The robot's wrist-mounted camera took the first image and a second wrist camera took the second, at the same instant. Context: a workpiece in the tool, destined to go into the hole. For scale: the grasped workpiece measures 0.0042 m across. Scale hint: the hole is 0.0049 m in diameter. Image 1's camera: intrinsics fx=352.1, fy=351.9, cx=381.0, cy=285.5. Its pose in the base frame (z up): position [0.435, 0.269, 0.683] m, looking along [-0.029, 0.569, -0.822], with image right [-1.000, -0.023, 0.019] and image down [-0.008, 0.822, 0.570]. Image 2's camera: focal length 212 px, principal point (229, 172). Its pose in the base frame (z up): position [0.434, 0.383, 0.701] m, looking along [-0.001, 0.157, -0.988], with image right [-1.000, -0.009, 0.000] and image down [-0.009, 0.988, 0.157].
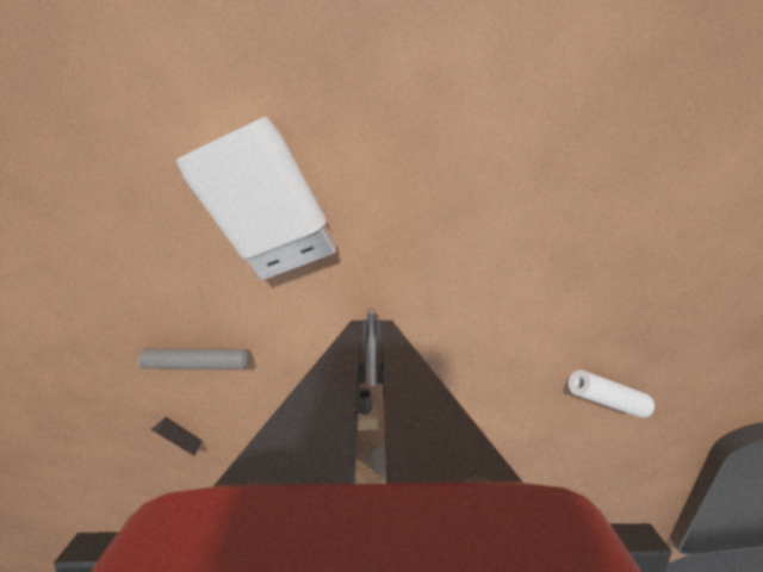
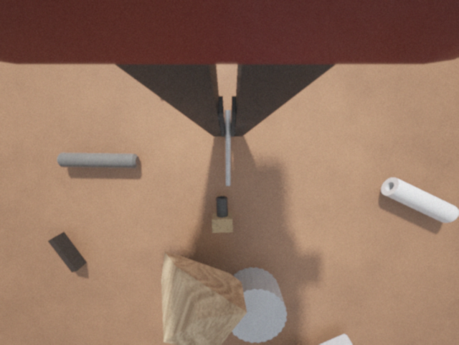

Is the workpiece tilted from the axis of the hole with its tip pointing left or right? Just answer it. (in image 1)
left
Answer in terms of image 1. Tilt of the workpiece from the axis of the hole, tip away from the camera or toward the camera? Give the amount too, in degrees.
away, 1°
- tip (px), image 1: (371, 382)
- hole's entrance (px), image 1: (363, 393)
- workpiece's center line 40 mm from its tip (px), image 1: (371, 325)
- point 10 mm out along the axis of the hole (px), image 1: (362, 381)
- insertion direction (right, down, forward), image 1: [0.02, 0.82, 0.57]
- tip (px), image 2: (227, 185)
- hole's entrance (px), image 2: (221, 197)
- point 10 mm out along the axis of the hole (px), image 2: (221, 182)
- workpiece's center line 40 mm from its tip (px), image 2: (227, 124)
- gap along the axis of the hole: 8.3 mm
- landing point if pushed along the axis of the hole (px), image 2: (228, 197)
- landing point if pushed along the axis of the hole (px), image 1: (372, 393)
